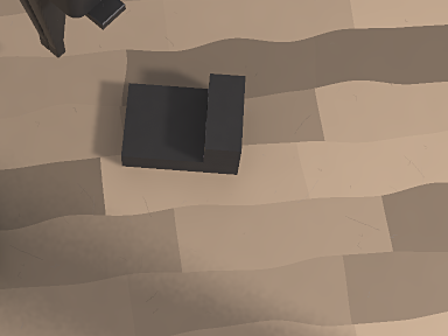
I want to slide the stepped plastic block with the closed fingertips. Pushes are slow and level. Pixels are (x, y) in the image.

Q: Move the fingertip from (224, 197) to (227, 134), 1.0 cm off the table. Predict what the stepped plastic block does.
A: It slides, and turns counterclockwise by about 30° (seen from above).
